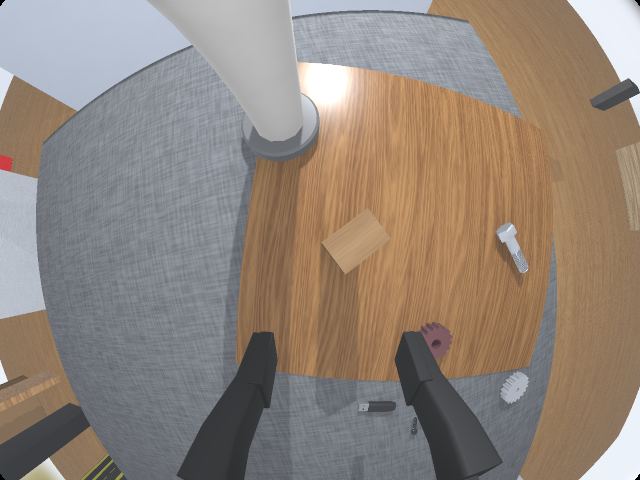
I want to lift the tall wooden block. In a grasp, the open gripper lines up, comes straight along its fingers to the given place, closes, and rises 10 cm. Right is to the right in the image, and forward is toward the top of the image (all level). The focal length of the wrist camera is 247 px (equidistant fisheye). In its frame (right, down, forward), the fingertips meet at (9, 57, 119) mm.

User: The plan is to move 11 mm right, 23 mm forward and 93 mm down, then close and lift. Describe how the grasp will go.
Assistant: The fingers miss it, and close on air.

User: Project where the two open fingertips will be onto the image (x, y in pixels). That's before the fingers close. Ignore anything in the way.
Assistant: (305, 280) and (379, 281)

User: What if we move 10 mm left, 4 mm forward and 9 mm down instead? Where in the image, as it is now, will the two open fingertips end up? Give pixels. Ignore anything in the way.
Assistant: (261, 333) and (377, 335)

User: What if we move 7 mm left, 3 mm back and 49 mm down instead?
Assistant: (278, 323) and (368, 324)

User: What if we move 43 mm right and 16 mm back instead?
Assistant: (357, 373) and (461, 361)

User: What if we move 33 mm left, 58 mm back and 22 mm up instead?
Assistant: (219, 443) and (336, 454)
